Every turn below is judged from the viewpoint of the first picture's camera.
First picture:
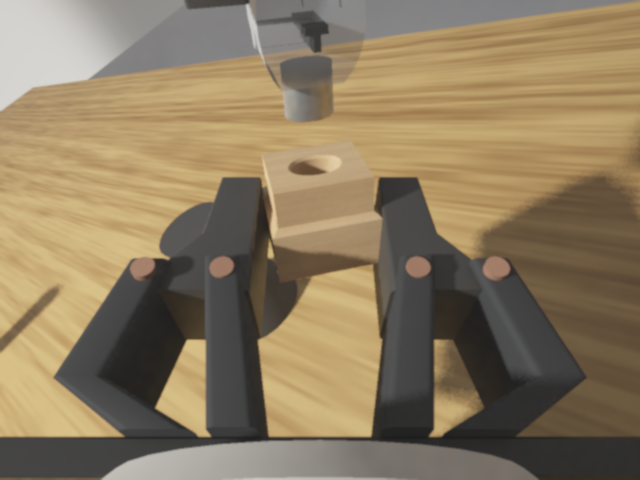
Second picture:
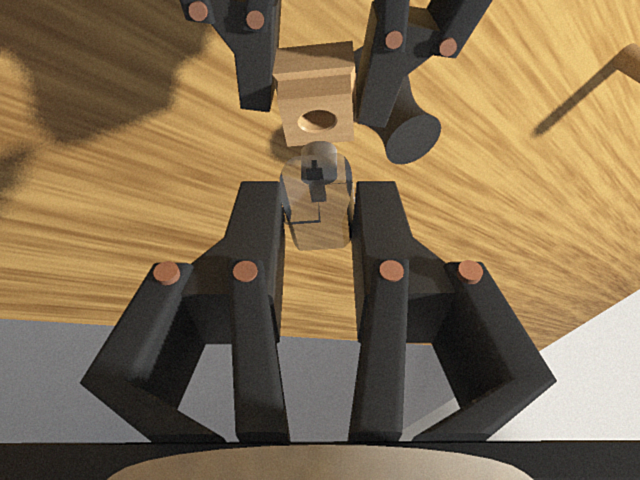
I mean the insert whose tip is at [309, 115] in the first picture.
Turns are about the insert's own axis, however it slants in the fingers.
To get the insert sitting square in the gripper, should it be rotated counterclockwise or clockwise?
clockwise
